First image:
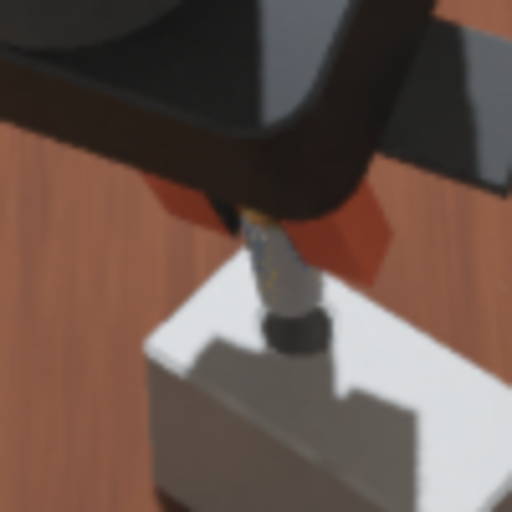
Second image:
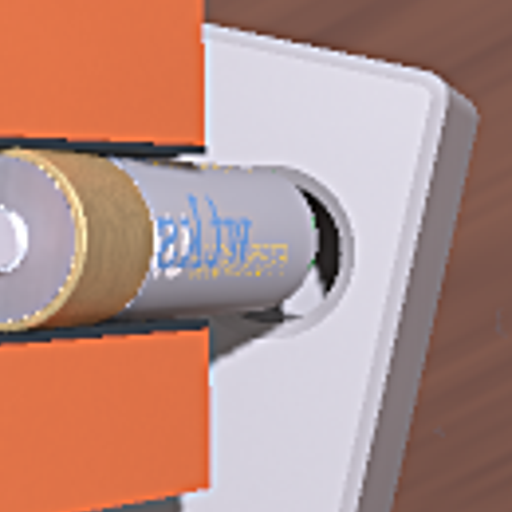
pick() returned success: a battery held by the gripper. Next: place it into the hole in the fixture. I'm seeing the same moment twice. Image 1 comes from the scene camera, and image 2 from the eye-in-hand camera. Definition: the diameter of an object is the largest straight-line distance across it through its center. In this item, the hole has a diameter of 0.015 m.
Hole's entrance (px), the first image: (297, 322)
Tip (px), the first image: (291, 287)
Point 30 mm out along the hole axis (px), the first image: (298, 227)
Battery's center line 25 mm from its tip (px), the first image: (278, 227)
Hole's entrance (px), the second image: (268, 252)
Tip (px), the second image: (251, 239)
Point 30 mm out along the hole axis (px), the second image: (212, 257)
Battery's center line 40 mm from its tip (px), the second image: (61, 239)
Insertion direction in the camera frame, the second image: [0.13, -0.03, 0.99]
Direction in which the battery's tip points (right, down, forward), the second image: [0.34, -0.02, 0.94]
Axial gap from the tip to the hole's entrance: 10.7 mm
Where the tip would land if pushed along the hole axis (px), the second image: (269, 238)
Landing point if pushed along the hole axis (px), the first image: (291, 320)
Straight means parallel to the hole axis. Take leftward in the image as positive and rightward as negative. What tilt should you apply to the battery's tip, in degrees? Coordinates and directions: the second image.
13°
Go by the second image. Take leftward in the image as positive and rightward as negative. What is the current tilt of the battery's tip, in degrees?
-13°
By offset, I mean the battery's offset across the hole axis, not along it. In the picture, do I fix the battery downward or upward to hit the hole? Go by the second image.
Fix it downward in the picture.
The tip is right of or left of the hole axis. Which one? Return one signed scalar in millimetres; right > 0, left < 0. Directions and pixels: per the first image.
-1.2
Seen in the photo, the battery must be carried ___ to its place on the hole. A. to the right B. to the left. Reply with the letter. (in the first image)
A
